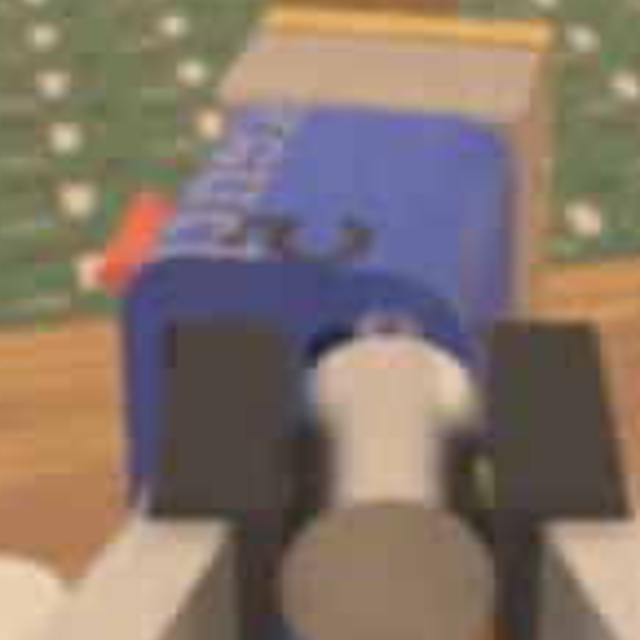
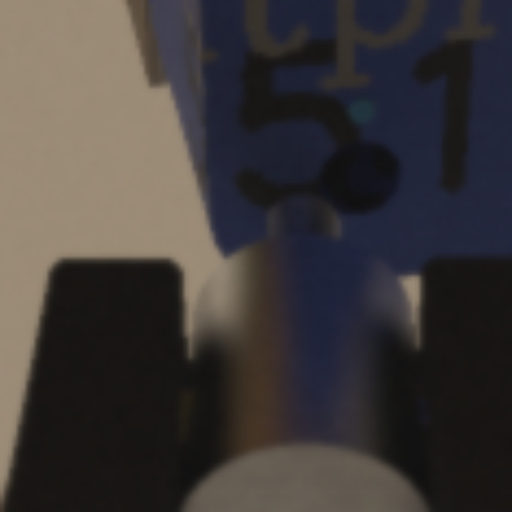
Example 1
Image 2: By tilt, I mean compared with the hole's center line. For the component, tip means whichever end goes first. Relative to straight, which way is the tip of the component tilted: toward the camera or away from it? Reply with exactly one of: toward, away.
away
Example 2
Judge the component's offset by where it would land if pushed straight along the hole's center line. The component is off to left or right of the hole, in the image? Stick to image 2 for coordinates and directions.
Left
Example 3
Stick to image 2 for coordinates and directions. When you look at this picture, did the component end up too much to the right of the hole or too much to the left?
left
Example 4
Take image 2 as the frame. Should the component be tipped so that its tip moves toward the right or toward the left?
Its tip should move toward the left.
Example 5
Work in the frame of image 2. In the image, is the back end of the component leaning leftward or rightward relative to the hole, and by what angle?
Leftward, 10°
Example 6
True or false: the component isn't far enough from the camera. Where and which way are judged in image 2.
False
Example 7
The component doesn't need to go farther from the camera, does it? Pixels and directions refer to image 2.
No, it doesn't.
